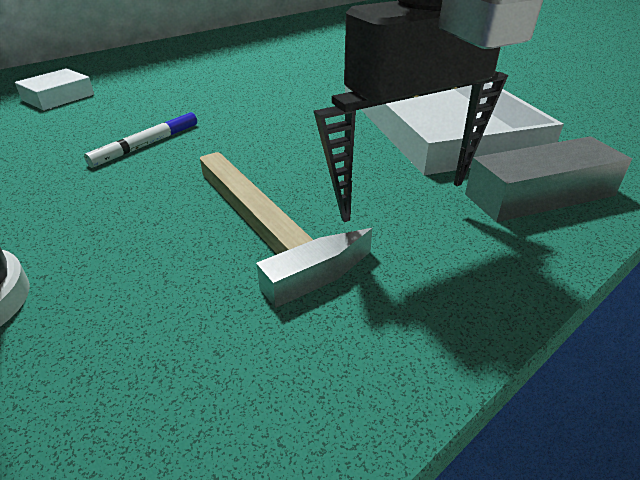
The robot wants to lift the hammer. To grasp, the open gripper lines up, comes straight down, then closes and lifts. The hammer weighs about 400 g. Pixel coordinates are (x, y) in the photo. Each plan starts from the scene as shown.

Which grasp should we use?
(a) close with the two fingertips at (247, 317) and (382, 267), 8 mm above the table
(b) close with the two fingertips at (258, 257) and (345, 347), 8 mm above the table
(b)
